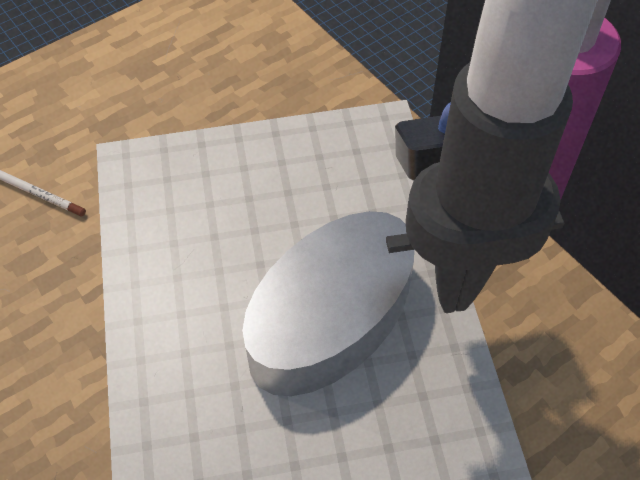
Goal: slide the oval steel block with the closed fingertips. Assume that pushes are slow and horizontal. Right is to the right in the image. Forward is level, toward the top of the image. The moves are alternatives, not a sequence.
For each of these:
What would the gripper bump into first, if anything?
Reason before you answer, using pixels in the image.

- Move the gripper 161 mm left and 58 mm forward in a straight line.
Path of the gripper's tip: (454, 308) to (220, 237)
Height above the table: 49 mm to 49 mm
Nothing is in the way.
Answer: Nothing

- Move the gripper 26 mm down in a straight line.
Path of the gripper's tip: (454, 308) to (449, 326)
Height above the table: 49 mm to 23 mm
Nothing is in the way.
Answer: Nothing

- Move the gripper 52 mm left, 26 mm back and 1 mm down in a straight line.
Path of the gripper's tip: (454, 308) to (378, 344)
Height above the table: 49 mm to 47 mm
Nothing is in the way.
Answer: Nothing
